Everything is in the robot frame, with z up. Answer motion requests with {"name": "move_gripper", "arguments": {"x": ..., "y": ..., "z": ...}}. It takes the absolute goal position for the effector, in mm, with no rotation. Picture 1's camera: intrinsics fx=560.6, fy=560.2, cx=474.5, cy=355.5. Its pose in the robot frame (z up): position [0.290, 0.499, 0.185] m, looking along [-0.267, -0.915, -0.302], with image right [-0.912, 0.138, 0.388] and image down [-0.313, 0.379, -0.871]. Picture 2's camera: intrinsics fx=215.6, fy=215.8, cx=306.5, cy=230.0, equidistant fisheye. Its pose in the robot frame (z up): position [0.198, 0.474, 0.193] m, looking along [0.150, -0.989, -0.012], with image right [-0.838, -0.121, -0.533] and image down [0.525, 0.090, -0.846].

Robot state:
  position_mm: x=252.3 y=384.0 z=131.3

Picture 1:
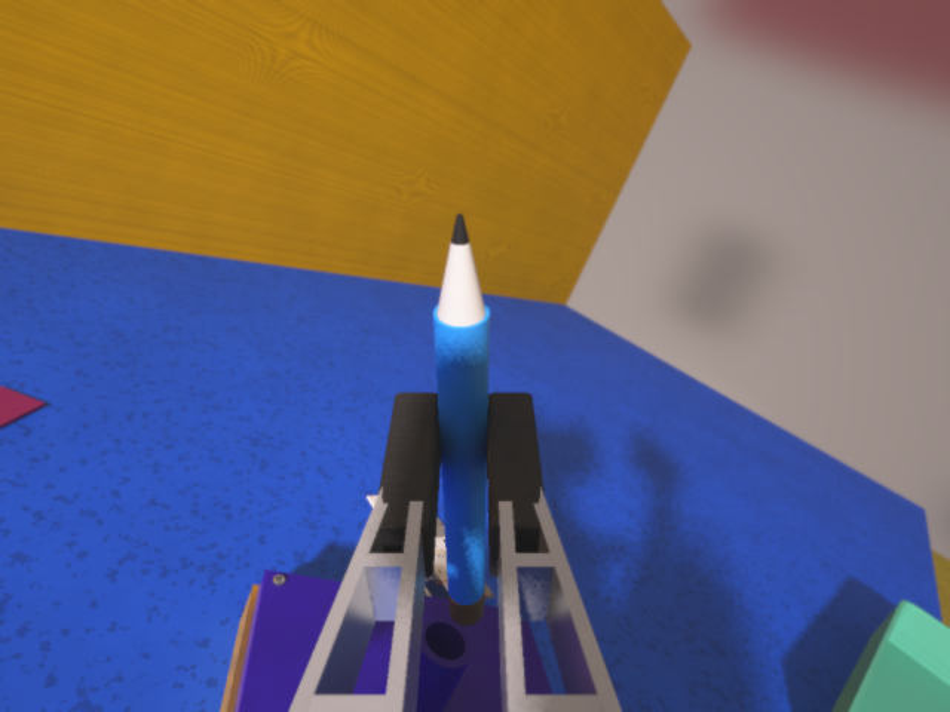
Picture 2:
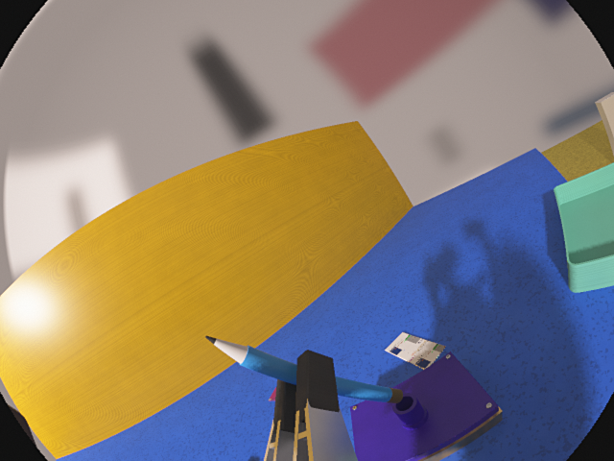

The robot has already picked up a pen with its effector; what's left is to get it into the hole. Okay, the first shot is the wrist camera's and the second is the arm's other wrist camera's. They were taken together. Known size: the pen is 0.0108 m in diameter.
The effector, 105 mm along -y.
{"name": "move_gripper", "arguments": {"x": 252.3, "y": 279.0, "z": 131.3}}
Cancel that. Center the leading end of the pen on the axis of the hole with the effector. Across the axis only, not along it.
{"name": "move_gripper", "arguments": {"x": 252.1, "y": 380.4, "z": 131.3}}
